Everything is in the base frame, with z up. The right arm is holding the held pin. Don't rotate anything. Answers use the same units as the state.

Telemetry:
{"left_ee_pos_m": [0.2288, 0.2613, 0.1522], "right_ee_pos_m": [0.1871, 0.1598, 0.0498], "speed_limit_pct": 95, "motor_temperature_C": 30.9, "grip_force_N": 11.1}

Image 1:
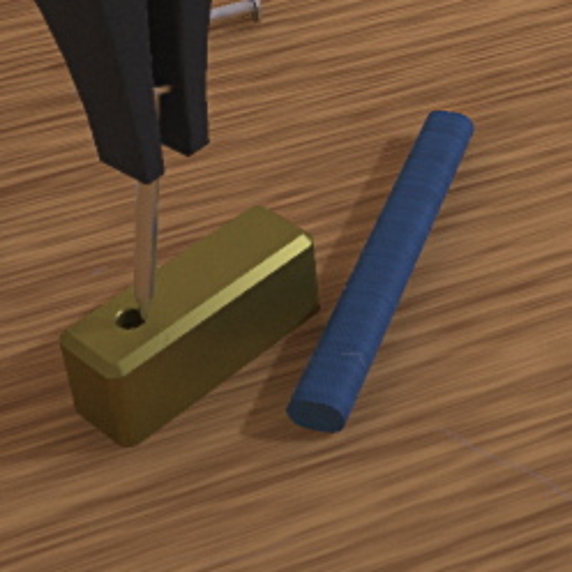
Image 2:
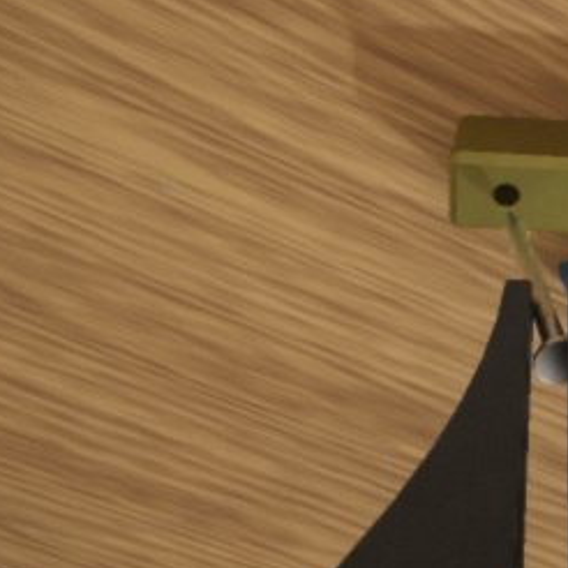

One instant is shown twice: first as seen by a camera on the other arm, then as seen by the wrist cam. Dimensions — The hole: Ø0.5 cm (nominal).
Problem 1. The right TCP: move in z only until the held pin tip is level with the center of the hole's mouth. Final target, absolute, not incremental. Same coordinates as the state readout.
[0.1871, 0.1598, 0.0487]

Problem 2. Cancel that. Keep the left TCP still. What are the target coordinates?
[0.2288, 0.2613, 0.1522]

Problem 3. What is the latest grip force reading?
11.1 N
